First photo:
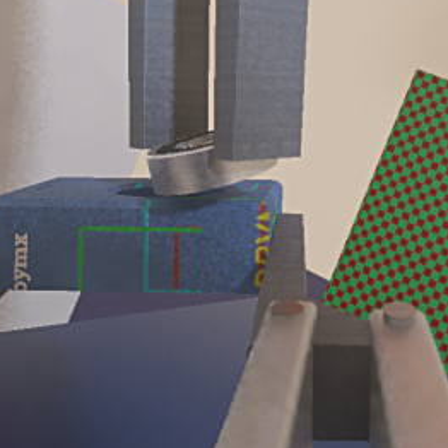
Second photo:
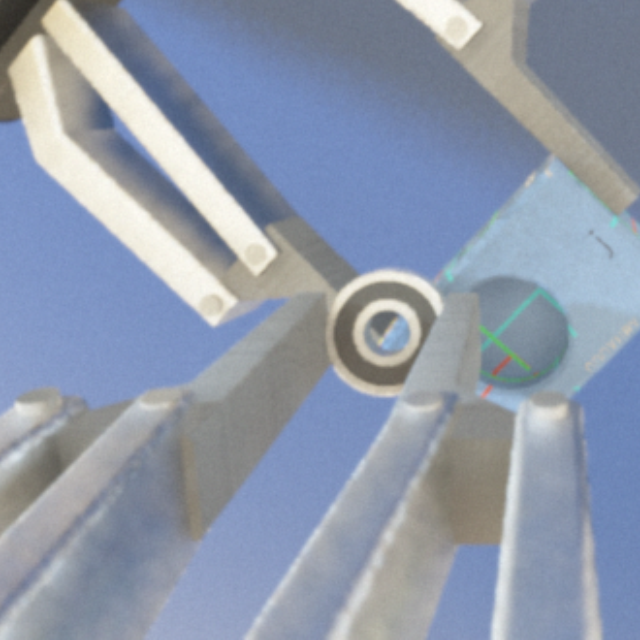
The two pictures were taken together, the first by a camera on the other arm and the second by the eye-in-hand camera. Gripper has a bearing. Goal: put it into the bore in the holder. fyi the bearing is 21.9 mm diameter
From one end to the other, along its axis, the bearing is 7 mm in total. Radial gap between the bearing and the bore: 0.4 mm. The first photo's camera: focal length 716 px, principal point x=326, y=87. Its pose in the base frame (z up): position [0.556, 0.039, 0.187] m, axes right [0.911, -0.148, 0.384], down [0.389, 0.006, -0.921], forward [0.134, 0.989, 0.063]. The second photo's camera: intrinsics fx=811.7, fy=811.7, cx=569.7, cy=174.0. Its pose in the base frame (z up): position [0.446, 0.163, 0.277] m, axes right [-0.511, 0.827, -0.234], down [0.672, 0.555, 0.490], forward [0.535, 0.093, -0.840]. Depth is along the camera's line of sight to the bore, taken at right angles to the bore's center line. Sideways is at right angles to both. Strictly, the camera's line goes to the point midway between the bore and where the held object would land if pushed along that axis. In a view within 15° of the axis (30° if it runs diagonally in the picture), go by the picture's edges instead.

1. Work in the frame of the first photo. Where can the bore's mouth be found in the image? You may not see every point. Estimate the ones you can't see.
x=172, y=188
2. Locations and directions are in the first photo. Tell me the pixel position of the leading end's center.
x=216, y=175
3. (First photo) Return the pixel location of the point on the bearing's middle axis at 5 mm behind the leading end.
x=210, y=147
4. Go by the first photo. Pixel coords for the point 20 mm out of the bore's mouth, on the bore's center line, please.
x=174, y=87
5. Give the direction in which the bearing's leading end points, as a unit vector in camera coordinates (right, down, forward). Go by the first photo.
[0.21, 0.97, 0.10]
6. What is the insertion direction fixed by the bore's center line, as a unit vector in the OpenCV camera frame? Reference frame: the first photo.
[-0.01, 1.00, -0.01]
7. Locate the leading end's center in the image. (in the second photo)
x=393, y=327
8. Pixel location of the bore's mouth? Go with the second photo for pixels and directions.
x=509, y=336
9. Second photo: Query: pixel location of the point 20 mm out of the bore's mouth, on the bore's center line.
x=497, y=384
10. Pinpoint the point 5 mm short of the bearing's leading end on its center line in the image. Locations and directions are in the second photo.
x=388, y=331
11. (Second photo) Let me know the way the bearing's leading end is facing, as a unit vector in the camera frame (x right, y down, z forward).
[-0.05, 0.04, 1.00]
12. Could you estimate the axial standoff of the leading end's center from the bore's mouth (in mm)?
4.8 mm
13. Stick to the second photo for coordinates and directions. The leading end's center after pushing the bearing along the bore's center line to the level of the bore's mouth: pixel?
x=399, y=317
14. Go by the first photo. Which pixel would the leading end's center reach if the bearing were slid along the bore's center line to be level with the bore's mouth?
x=216, y=202
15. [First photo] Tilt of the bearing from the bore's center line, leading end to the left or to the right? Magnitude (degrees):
right, 14°
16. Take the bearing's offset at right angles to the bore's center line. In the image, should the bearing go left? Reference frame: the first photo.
Yes
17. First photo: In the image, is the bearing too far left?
No
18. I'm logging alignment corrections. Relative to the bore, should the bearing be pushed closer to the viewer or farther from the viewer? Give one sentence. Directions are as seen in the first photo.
It should be pushed farther from the viewer.
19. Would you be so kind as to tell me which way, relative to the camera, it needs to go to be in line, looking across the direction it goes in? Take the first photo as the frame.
Away from the camera
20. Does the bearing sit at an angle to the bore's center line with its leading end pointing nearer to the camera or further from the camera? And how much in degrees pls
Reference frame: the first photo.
further, 4°
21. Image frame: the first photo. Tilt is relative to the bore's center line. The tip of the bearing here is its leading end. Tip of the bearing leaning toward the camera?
No
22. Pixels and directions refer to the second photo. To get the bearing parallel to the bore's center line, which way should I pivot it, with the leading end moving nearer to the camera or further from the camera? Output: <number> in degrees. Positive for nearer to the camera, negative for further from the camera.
14
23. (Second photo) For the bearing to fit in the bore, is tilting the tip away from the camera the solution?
No
